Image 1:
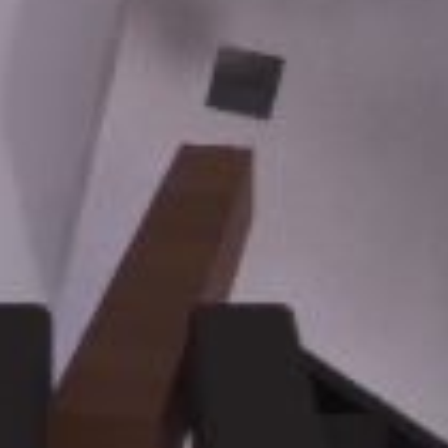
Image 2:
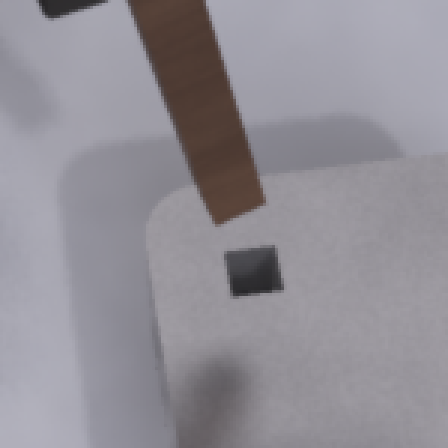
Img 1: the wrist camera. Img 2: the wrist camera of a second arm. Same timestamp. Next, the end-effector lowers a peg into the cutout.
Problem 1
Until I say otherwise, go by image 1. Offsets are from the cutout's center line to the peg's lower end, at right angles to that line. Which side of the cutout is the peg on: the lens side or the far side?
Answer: the far side
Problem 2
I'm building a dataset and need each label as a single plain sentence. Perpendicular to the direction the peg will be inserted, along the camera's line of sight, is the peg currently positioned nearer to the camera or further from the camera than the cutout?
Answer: It is positioned further from the camera.
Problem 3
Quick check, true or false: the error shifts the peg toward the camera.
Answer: False
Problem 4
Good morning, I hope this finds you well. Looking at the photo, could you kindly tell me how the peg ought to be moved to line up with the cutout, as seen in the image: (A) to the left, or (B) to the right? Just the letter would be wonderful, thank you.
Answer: B
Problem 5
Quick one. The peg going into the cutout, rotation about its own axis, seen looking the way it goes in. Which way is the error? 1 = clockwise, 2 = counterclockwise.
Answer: 2
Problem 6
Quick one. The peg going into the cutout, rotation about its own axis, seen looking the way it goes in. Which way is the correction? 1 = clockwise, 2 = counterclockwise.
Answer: 1
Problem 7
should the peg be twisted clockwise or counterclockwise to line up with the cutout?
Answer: clockwise
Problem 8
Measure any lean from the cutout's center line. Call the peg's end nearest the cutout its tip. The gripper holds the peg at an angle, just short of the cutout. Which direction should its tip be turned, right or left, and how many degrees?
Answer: Left, 10 degrees
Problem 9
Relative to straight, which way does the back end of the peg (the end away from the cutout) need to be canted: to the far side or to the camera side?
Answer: Far side
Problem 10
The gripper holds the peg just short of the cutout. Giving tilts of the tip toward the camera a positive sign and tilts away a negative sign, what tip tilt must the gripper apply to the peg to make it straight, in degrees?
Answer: +5°
